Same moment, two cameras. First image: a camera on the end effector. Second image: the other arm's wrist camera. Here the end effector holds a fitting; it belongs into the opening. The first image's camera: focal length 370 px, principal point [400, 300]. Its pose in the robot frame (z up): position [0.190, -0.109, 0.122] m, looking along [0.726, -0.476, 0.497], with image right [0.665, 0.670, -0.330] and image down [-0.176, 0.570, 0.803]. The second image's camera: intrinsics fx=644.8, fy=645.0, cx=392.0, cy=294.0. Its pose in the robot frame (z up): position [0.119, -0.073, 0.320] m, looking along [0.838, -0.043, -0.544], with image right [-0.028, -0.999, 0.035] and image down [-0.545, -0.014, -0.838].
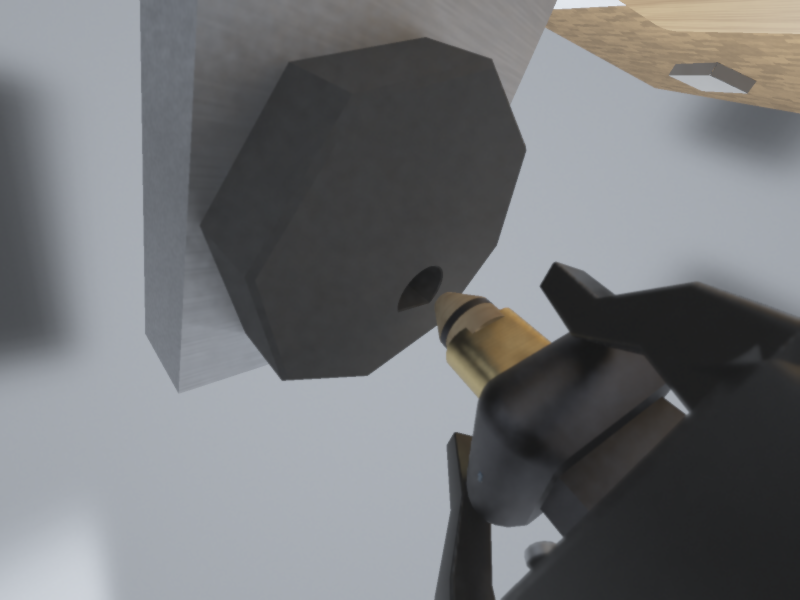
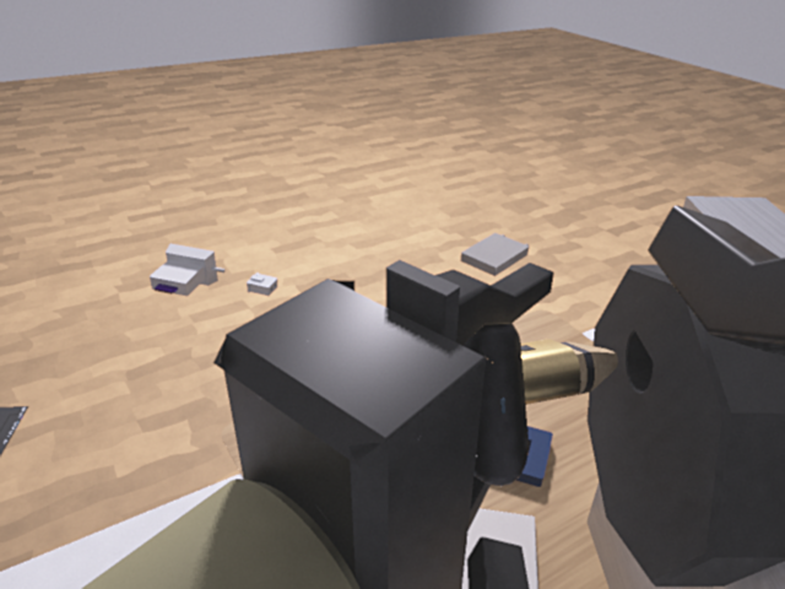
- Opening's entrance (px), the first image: [421, 292]
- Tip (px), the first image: [444, 302]
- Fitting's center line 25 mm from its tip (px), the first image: [492, 348]
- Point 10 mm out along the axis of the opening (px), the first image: [441, 308]
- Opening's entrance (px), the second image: [638, 360]
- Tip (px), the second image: [611, 357]
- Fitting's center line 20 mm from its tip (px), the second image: [558, 366]
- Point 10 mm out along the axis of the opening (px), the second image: [610, 360]
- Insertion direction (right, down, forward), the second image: [1.00, 0.01, 0.04]
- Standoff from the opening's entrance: 8.5 mm
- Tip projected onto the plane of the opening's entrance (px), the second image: [634, 357]
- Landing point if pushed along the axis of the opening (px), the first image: [427, 288]
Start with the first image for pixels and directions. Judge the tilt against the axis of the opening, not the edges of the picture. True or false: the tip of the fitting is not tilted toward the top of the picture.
False
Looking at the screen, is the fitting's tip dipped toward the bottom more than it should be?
No
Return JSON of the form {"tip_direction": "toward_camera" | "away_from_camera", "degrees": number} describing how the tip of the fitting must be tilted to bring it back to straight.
{"tip_direction": "toward_camera", "degrees": 12}
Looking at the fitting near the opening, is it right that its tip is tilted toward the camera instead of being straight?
No
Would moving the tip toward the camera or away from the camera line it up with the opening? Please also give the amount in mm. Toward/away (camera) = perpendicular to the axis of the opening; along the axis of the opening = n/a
1.8 mm toward
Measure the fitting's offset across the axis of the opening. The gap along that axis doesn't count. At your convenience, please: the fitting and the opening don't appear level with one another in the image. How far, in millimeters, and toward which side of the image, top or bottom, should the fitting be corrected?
Toward the bottom, 2.5 mm
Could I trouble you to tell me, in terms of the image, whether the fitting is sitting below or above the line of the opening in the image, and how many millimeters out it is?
Above, 2.5 mm
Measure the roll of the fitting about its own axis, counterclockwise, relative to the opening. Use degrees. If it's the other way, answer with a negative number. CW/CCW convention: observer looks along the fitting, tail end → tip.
26
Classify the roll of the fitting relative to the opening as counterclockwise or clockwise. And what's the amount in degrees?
26° counterclockwise
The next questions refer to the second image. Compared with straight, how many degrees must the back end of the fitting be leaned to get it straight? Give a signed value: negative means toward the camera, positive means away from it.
+9°
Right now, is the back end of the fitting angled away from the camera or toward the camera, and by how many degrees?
Toward the camera, 9 degrees
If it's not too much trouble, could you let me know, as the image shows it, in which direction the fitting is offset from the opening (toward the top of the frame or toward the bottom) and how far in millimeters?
Toward the top of the frame, 0.8 mm
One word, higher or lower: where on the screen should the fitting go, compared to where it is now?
lower
